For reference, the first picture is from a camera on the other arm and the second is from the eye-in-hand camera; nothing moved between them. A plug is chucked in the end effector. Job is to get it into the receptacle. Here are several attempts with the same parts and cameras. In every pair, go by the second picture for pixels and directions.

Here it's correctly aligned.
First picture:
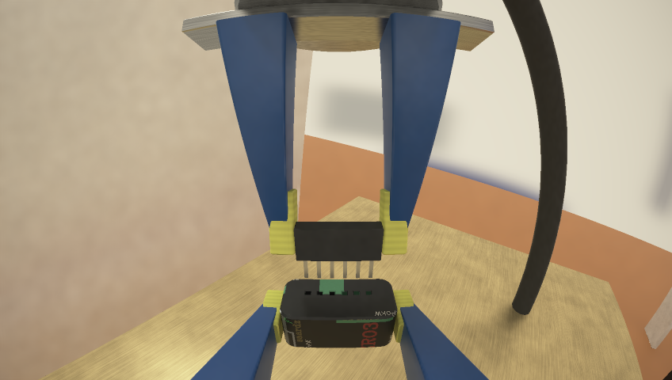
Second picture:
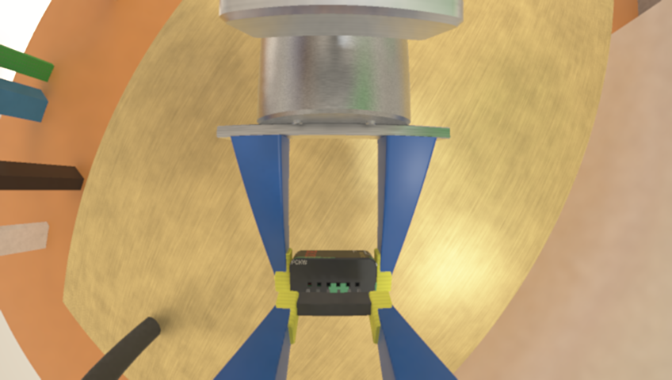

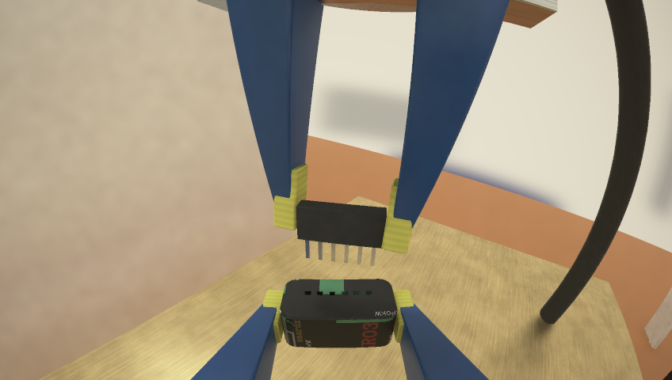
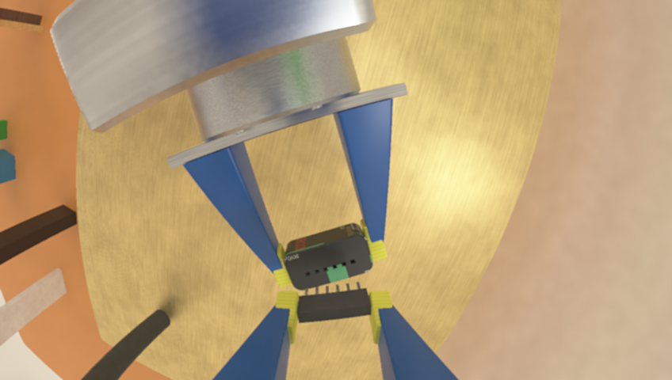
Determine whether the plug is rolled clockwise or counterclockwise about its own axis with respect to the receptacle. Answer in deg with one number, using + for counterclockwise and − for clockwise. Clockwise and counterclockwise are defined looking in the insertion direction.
-10
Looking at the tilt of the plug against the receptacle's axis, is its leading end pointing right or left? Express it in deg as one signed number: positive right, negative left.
2
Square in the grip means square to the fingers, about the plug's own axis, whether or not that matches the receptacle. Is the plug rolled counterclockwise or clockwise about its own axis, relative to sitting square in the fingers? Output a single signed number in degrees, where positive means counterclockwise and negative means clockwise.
7
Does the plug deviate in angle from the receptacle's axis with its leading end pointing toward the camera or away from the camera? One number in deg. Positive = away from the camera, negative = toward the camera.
1
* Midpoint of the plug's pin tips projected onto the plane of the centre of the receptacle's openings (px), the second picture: (330, 271)
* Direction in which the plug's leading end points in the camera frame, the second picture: [-0.05, -0.20, 0.98]

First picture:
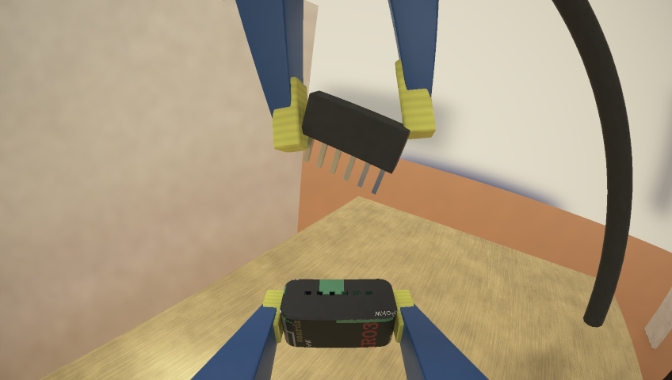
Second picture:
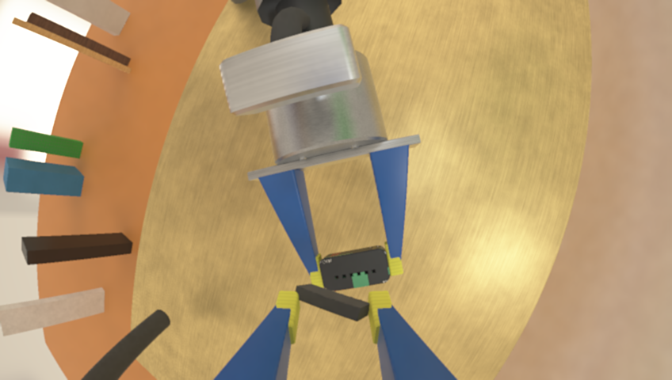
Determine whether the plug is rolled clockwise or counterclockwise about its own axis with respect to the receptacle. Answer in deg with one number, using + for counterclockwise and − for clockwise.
-23
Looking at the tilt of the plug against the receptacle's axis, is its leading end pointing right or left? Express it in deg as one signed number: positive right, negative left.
17
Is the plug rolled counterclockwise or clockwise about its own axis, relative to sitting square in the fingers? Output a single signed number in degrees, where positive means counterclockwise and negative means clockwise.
-15
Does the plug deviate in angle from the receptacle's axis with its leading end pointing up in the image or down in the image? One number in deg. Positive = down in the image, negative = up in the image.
9
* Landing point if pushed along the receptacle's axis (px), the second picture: (355, 274)
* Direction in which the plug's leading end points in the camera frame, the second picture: [0.43, 0.22, 0.88]
